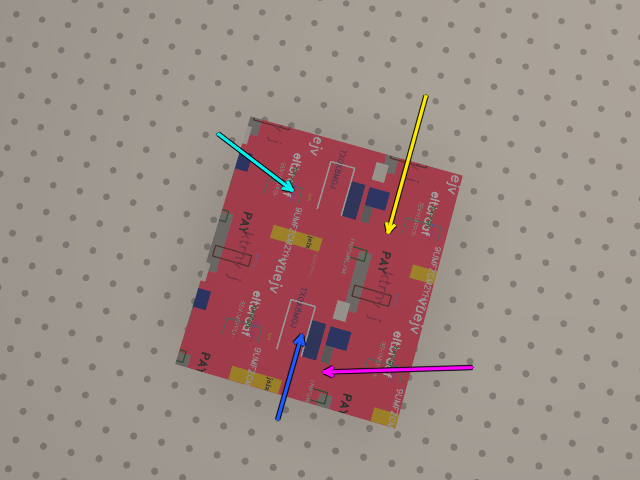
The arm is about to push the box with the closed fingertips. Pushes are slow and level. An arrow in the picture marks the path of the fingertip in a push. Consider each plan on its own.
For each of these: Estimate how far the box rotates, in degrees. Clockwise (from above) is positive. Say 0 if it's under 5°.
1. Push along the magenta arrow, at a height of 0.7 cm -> 31
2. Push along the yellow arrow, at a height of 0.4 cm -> 20
